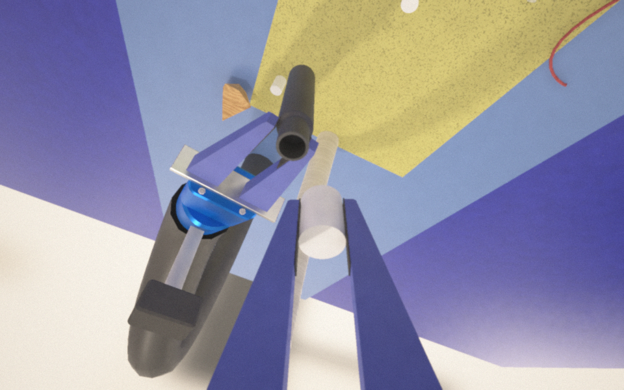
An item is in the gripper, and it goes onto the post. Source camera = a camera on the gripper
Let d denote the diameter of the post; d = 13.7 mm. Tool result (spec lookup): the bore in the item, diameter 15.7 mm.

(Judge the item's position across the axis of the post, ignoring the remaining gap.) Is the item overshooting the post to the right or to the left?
right
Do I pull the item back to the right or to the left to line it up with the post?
left
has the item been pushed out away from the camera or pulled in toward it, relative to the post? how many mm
pushed out away from the camera, 26.5 mm
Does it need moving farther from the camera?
No.
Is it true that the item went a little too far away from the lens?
Yes
